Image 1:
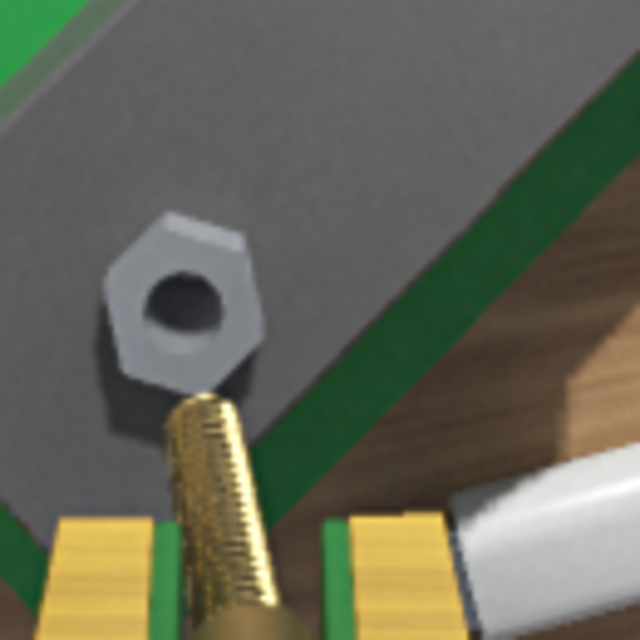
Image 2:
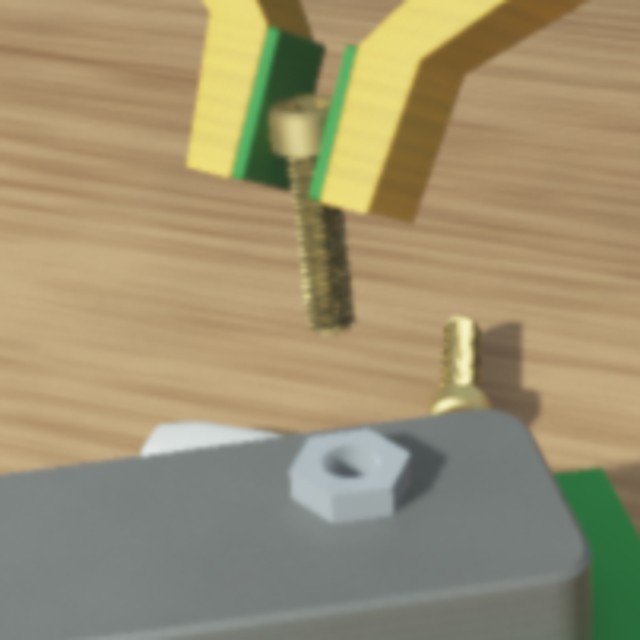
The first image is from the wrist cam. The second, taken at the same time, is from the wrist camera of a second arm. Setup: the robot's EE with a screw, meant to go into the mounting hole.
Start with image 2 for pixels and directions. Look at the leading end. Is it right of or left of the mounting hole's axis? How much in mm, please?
1 mm left
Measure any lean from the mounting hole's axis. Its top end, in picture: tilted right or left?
left
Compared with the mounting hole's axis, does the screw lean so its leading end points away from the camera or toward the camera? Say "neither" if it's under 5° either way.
toward
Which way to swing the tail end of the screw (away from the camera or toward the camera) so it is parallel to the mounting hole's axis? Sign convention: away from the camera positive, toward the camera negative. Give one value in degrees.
-12
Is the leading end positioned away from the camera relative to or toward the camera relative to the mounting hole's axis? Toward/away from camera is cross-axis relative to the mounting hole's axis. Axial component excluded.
away
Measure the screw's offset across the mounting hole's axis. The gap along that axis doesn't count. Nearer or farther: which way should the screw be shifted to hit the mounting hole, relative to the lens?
Nearer
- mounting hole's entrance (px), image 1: (183, 313)
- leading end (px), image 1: (201, 430)
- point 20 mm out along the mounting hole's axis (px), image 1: (172, 436)
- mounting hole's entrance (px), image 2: (350, 461)
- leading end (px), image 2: (331, 326)
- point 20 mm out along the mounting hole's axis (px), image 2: (342, 316)
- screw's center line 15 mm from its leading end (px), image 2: (318, 204)
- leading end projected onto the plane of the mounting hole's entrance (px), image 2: (338, 453)
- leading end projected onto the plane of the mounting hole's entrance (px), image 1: (207, 323)
